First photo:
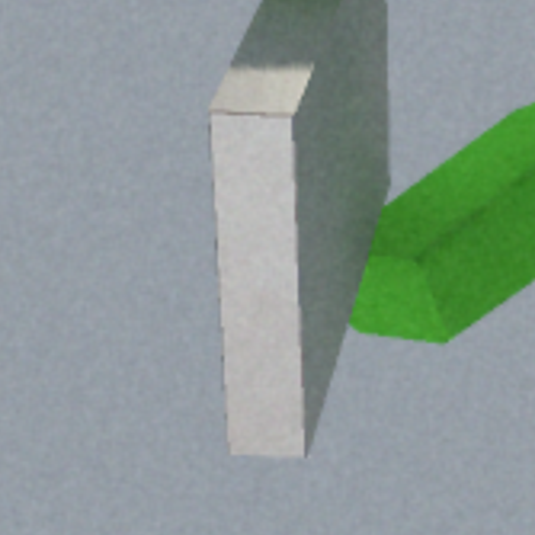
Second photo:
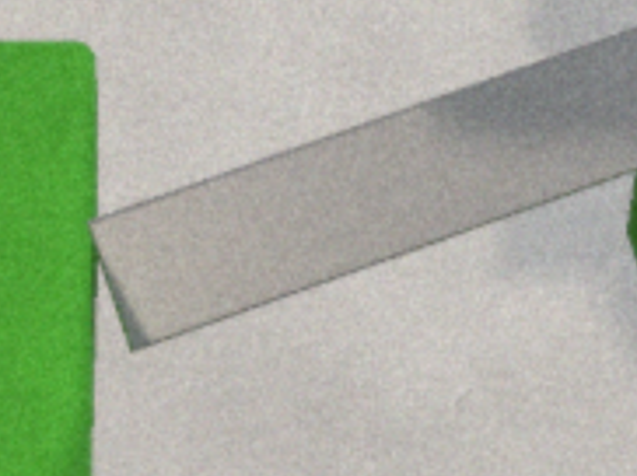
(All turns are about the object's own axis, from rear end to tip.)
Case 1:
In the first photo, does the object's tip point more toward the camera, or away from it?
Toward
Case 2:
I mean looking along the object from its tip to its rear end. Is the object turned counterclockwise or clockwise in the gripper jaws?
Clockwise
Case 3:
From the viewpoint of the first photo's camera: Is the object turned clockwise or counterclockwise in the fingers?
Clockwise
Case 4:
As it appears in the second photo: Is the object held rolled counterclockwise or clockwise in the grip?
Counterclockwise
